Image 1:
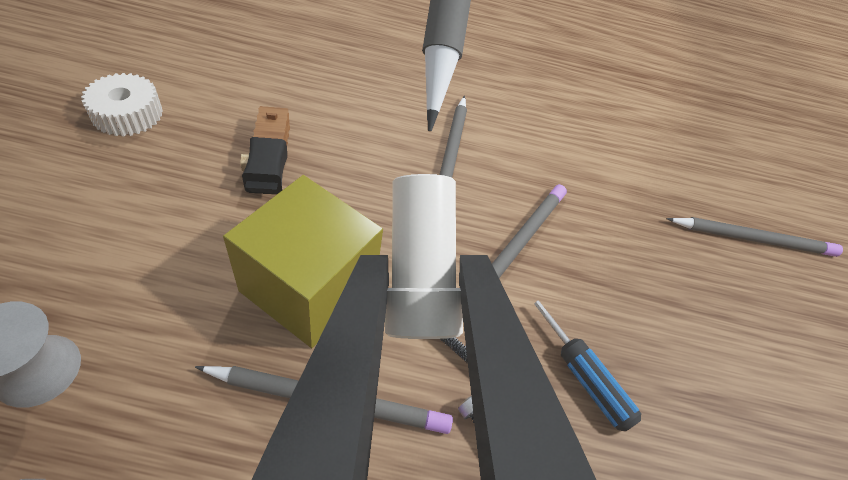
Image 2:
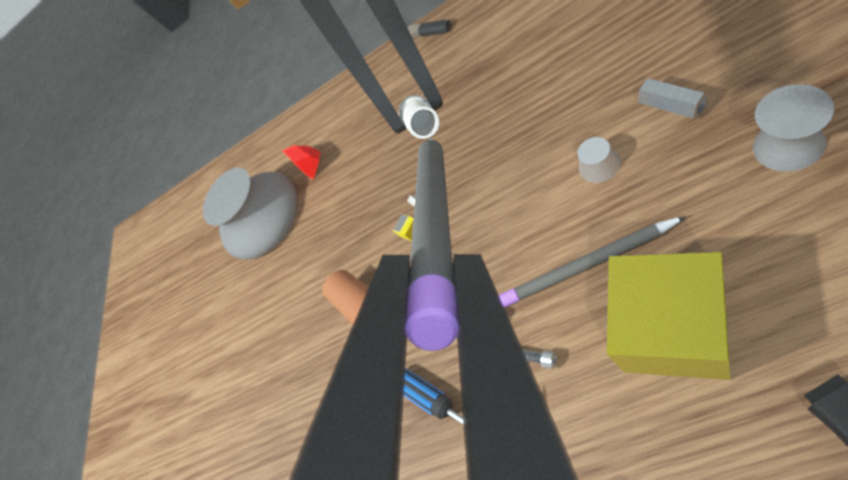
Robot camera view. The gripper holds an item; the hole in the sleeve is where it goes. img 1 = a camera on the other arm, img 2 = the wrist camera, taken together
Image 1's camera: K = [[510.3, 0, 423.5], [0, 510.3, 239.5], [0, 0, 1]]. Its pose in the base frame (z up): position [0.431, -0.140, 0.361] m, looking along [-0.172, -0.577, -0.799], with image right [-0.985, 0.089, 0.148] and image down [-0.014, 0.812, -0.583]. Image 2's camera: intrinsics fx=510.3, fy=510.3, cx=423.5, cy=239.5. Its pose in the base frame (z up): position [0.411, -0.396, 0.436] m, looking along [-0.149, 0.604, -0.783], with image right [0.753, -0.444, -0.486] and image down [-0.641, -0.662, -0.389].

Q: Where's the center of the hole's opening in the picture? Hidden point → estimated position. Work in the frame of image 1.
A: (424, 180)
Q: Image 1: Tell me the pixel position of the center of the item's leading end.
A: (429, 130)
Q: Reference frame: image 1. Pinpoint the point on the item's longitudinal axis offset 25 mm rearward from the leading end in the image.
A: (445, 32)
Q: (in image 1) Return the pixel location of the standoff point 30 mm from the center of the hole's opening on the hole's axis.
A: (424, 55)
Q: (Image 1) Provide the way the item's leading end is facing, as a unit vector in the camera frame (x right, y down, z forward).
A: [-0.16, 0.99, -0.07]
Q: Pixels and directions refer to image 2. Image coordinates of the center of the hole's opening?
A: (423, 122)
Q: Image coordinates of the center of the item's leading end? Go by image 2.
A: (430, 139)
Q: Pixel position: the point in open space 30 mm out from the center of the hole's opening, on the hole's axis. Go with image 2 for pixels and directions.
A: (433, 134)
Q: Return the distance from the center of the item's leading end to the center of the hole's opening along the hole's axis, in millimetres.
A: 13 mm
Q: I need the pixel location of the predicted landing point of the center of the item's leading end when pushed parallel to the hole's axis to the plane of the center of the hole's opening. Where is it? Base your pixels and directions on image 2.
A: (426, 133)
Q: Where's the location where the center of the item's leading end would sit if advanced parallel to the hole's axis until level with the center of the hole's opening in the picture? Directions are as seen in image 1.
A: (429, 184)
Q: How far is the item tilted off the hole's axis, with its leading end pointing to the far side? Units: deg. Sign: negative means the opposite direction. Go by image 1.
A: 1
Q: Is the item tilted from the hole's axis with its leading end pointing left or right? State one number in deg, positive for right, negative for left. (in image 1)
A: -9
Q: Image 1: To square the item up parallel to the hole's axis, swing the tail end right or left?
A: left
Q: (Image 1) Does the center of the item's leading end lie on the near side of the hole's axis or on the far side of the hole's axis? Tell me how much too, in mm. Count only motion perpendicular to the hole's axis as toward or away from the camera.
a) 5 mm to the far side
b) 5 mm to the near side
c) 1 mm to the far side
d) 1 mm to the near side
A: a
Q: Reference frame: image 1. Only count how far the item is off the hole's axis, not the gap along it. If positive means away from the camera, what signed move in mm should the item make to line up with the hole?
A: -5 mm
